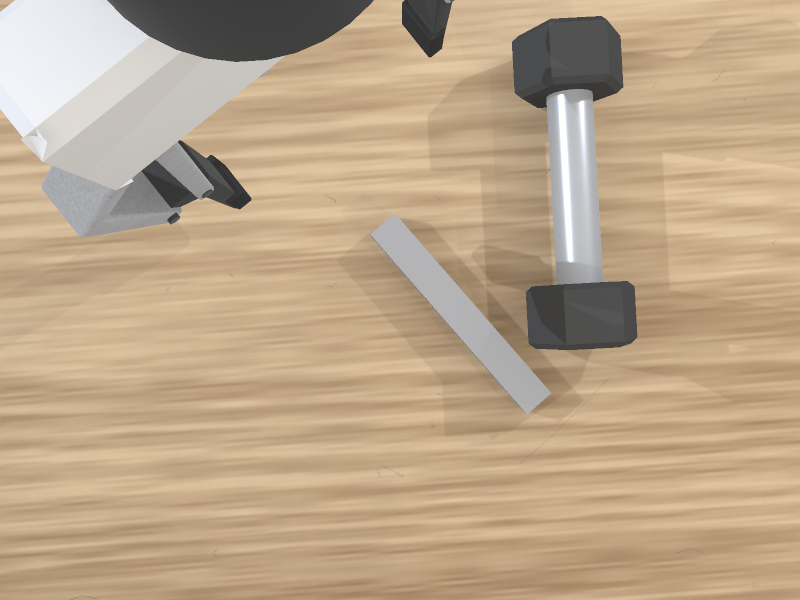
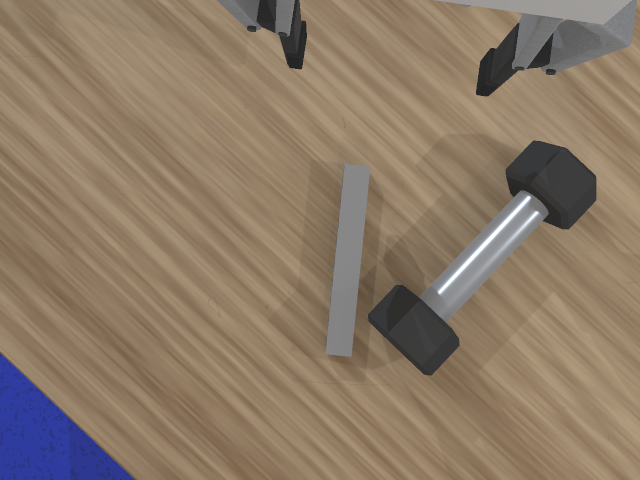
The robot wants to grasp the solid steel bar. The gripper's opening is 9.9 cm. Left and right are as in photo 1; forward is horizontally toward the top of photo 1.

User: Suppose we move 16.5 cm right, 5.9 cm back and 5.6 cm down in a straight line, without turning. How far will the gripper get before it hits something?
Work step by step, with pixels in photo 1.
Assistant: Path of the gripper's tip: (326, 111) to (657, 254)
Height above the table: 9.2 cm to 3.6 cm
After 16.1 cm, a finger hits the dumbbell at (556, 315).
Answer: About 16.1 cm
